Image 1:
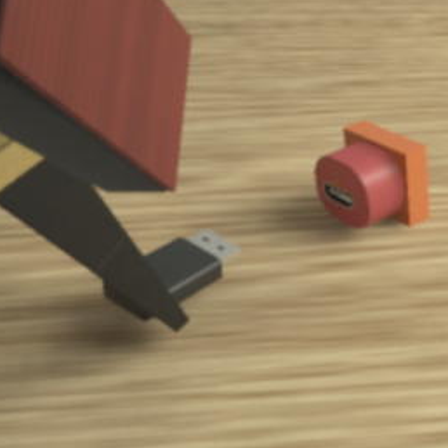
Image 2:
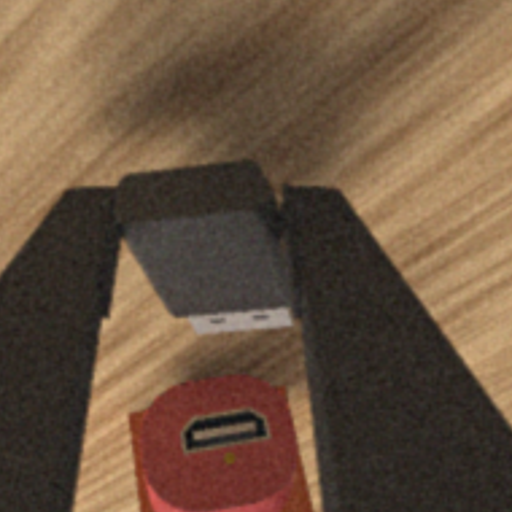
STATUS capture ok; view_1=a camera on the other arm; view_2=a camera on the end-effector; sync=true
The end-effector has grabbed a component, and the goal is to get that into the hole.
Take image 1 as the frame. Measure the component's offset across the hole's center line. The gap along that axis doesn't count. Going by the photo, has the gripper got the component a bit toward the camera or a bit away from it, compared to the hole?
A bit away from the camera, 3 mm.
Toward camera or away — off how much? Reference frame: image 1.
3 mm away from the camera.
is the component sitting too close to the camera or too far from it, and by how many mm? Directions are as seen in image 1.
too far from the camera, 3 mm
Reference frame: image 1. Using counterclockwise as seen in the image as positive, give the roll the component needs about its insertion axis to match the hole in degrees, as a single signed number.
10
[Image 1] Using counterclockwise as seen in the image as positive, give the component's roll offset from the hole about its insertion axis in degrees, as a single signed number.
-10
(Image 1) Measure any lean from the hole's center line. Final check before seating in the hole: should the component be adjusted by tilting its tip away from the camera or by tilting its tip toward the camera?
It should be adjusted by tilting its tip 10° toward the camera.
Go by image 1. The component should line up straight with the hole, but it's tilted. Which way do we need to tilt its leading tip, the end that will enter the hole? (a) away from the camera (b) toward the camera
b
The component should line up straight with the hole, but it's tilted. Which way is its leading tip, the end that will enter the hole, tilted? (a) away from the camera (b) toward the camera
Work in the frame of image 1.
a
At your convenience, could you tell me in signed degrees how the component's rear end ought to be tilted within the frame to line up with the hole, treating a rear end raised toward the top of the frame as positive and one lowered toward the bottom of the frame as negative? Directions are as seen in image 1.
+5°
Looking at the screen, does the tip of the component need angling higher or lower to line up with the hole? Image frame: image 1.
Lower
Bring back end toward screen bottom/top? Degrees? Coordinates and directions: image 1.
Toward screen top, 5°
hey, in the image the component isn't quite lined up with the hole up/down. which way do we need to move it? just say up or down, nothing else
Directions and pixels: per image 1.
down
